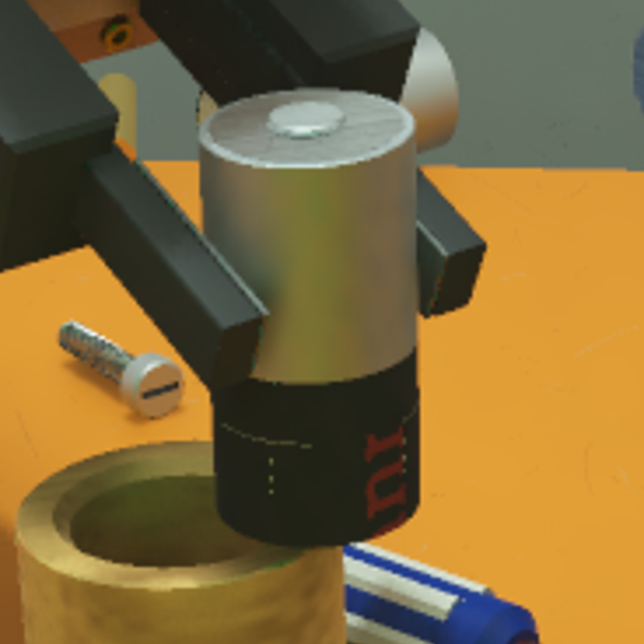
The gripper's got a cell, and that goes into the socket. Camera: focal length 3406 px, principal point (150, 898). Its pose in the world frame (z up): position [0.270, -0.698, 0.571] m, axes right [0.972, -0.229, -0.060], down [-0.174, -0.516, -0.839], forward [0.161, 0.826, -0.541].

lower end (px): (318, 503)
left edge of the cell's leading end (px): (216, 508)
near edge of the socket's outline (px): (178, 560)
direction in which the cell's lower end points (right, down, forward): [0.06, 0.84, 0.54]
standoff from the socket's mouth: 2.9 mm
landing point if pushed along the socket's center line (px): (319, 523)

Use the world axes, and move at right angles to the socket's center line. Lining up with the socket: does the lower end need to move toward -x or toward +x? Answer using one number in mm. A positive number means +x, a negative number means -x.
-16.0

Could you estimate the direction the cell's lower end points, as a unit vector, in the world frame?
[0.00, 0.00, -1.00]

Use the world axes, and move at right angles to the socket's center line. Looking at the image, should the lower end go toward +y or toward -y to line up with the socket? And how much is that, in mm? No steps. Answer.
+y, 10.2 mm

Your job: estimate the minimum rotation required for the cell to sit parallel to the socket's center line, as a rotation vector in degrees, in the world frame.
[0, 0, 0]

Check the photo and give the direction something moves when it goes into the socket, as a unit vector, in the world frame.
[0.00, 0.00, -1.00]

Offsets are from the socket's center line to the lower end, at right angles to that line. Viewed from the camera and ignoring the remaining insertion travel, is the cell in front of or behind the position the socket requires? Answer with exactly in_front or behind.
in_front

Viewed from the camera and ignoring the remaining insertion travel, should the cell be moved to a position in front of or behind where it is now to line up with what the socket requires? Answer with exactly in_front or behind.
behind

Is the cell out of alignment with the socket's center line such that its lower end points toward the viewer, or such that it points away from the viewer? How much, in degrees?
away, 0.2°
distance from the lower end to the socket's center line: 19.0 mm
